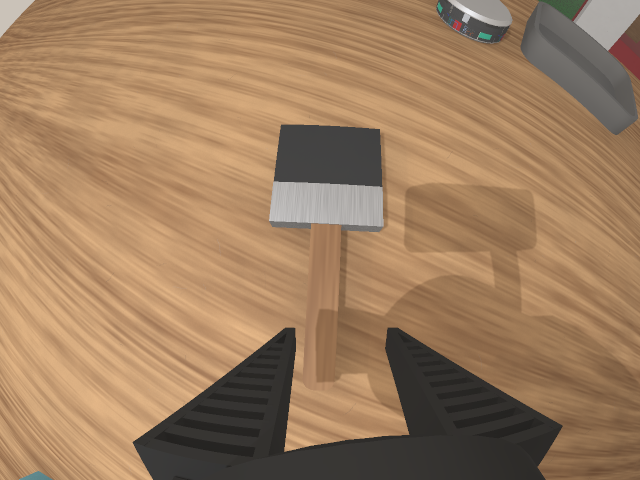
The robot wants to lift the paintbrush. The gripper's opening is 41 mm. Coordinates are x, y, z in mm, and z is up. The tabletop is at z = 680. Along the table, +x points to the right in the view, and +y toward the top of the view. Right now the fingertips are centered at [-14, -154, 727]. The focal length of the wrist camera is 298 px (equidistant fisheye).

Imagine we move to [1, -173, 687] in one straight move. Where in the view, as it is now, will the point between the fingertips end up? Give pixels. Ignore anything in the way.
[362, 363]

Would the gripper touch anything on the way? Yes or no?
Yes

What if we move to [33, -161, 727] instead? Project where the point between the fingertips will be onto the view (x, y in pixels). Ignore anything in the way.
[438, 349]

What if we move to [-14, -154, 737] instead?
[343, 341]
